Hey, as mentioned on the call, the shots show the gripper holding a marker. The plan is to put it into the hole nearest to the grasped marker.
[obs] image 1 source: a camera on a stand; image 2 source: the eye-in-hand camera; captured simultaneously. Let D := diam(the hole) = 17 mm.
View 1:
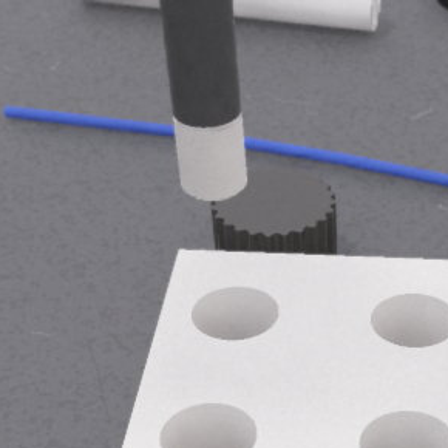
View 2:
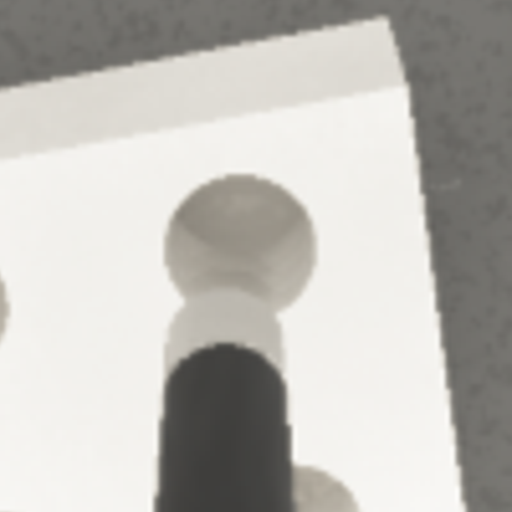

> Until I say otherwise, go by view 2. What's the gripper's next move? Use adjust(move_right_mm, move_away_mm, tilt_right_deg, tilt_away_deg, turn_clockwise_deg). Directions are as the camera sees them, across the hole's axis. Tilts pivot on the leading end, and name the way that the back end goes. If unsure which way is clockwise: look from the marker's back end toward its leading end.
adjust(1.7, 1.1, 0, 0, 0)
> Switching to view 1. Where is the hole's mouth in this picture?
x=235, y=312
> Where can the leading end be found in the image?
x=214, y=186
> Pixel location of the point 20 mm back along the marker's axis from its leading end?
x=204, y=82
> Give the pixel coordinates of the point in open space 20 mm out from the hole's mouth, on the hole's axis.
x=227, y=226
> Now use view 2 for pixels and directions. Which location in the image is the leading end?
x=225, y=342
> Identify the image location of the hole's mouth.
x=240, y=250
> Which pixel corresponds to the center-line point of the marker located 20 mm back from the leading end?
x=225, y=427
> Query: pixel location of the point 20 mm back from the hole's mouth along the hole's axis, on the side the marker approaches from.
x=241, y=317
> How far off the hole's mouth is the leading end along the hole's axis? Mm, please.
29.3 mm
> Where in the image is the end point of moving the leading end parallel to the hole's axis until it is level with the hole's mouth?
x=225, y=240
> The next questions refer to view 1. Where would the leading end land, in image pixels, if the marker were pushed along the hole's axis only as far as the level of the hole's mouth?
x=227, y=317
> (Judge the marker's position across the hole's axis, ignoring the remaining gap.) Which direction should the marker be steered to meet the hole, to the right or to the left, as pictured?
It should be steered to the right.
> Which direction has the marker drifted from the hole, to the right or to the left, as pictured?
It has drifted to the left.
